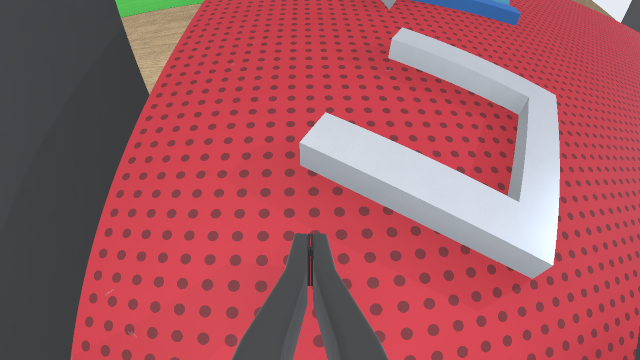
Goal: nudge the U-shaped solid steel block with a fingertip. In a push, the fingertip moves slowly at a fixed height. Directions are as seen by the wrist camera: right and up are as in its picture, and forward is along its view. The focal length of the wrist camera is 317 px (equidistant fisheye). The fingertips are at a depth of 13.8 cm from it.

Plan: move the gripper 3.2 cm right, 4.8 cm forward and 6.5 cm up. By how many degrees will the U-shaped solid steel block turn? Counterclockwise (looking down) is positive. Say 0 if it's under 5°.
-17

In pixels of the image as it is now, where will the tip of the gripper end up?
(366, 123)

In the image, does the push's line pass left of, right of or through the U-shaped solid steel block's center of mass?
Left of it

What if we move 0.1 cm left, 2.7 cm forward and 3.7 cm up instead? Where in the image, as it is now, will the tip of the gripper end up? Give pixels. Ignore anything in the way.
(310, 170)
